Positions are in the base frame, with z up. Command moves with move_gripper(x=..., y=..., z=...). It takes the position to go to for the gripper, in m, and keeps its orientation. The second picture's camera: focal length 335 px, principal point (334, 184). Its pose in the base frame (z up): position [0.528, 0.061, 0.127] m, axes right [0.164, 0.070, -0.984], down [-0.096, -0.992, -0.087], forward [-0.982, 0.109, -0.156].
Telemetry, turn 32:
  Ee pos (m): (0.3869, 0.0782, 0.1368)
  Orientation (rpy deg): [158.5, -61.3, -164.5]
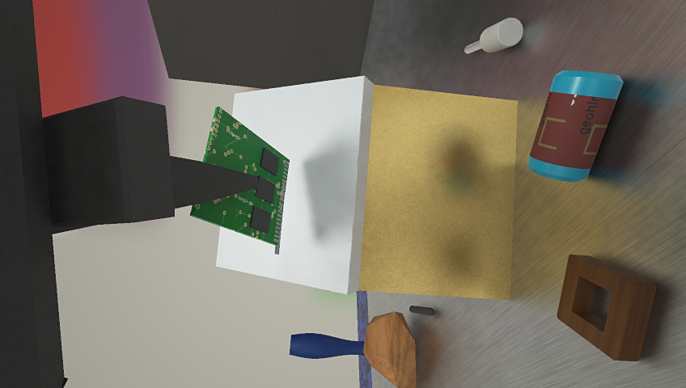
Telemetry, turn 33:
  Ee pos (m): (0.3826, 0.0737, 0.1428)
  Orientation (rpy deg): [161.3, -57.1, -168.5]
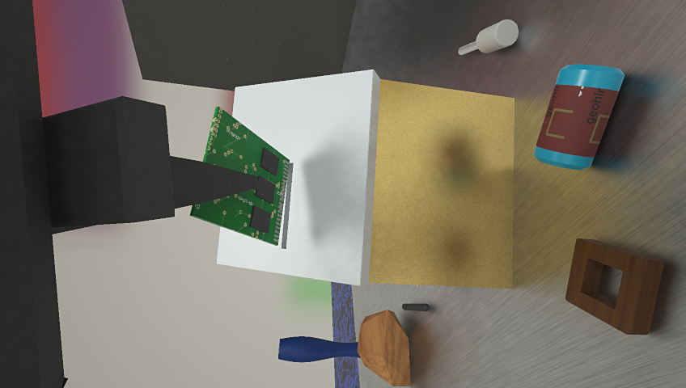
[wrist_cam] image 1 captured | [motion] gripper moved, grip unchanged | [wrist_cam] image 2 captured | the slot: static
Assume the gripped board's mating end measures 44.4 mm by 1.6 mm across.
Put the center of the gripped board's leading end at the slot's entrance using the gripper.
move_gripper(x=0.3697, y=0.0723, z=0.1402)

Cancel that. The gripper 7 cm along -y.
move_gripper(x=0.3826, y=0.0037, z=0.1428)
